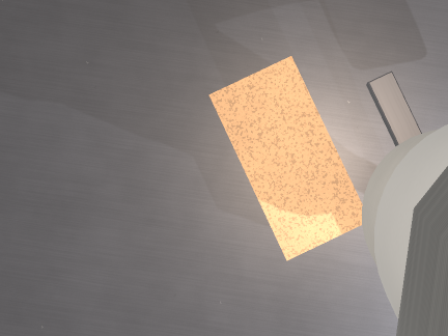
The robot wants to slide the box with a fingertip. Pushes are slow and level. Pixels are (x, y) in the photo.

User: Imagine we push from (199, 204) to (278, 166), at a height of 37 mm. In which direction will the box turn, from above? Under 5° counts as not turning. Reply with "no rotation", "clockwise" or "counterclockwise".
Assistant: no rotation
